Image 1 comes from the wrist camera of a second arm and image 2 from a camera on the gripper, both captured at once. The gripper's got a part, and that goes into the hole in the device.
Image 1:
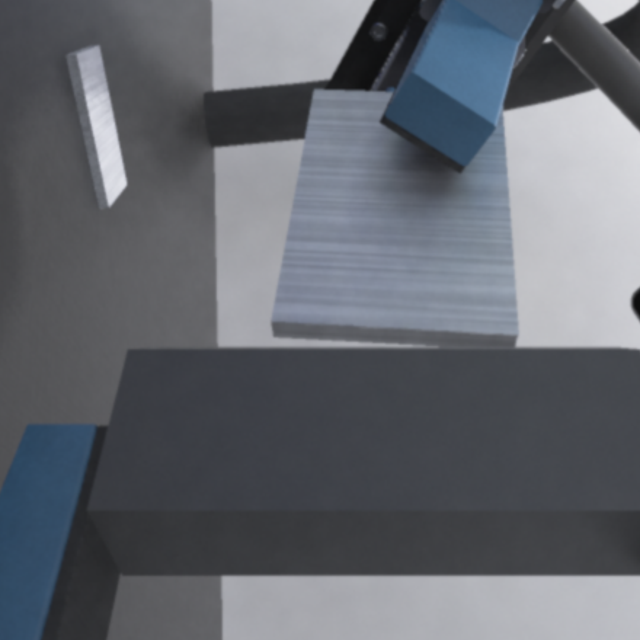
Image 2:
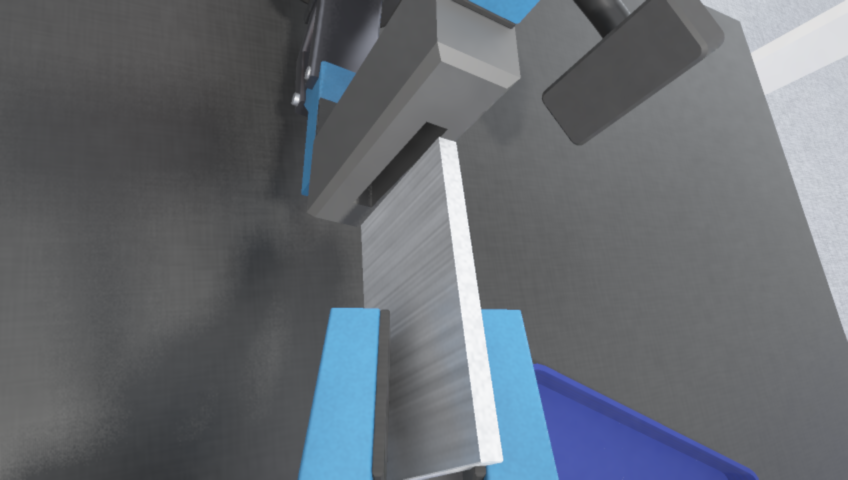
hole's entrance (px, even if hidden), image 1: (370, 372)
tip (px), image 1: (393, 336)
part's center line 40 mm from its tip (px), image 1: (403, 170)
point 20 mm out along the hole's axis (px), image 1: (369, 278)
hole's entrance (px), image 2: (395, 170)
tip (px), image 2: (403, 187)
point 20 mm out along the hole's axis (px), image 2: (394, 244)
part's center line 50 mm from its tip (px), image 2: (422, 407)
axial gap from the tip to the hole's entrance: 6.8 mm
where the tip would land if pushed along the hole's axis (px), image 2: (403, 163)
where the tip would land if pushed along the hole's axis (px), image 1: (394, 371)

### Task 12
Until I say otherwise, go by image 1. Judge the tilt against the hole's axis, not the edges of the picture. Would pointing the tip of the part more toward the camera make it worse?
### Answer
No

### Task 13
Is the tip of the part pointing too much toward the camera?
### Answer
No

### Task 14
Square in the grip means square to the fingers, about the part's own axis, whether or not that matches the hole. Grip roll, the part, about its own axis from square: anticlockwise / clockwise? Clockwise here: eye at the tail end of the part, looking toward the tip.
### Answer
clockwise

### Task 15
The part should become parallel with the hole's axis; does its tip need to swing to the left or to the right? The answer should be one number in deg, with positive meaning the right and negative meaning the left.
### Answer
5

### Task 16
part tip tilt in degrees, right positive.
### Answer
-5
